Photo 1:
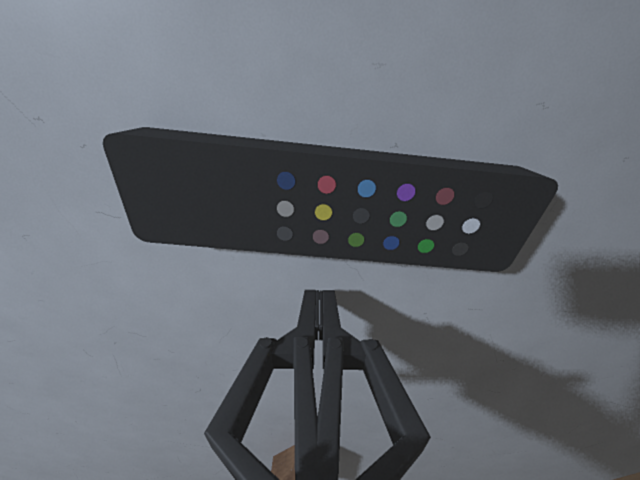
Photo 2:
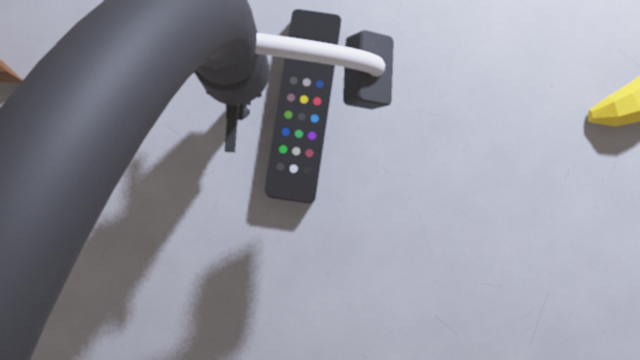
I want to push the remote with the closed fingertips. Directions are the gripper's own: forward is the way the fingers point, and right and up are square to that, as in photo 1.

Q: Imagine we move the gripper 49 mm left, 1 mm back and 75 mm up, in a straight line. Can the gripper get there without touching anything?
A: No.

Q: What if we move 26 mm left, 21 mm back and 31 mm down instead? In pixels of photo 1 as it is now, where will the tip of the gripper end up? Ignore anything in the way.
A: (271, 365)

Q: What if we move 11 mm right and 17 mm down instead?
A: (337, 318)

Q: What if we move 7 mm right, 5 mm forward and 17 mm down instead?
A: (331, 312)

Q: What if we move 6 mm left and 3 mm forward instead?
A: (308, 292)
